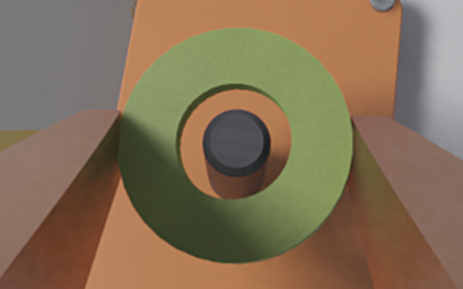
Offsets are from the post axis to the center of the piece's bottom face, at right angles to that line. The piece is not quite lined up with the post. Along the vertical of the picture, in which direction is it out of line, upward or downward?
Downward

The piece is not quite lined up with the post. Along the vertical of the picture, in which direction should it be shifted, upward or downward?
Upward

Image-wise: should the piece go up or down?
Up

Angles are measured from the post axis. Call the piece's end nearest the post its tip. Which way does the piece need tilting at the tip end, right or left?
Left

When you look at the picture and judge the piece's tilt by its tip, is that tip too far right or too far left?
The tip is too far right.
